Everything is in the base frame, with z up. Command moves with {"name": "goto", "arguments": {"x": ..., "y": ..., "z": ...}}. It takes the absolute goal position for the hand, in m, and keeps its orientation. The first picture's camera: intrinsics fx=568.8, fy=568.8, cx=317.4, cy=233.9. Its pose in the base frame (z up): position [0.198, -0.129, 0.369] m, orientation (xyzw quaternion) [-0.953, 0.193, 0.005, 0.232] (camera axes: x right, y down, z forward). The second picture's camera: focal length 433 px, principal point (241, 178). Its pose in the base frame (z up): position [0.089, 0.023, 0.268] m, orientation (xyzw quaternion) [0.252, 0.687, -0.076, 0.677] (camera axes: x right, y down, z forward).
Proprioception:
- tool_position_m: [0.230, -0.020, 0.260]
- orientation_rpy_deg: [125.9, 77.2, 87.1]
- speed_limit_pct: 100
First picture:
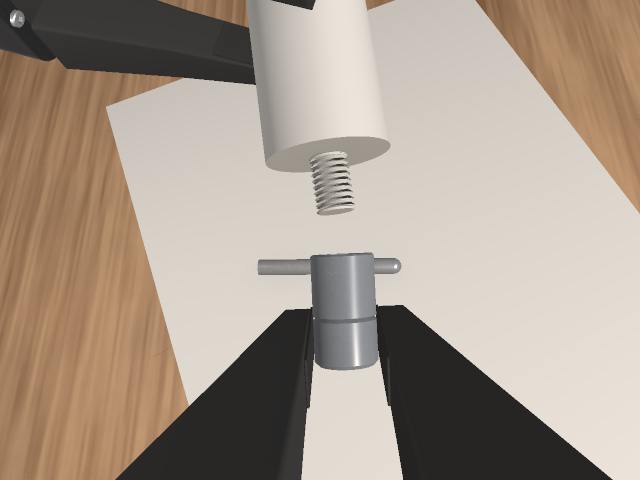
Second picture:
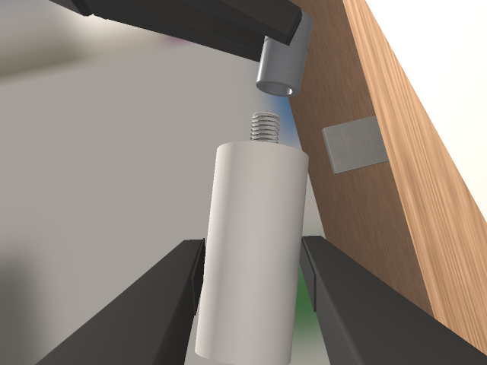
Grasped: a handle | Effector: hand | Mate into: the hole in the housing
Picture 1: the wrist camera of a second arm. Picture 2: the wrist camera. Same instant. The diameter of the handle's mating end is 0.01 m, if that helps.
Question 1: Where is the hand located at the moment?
[0.230, -0.020, 0.260]
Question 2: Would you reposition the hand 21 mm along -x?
{"name": "goto", "arguments": {"x": 0.209, "y": -0.020, "z": 0.260}}
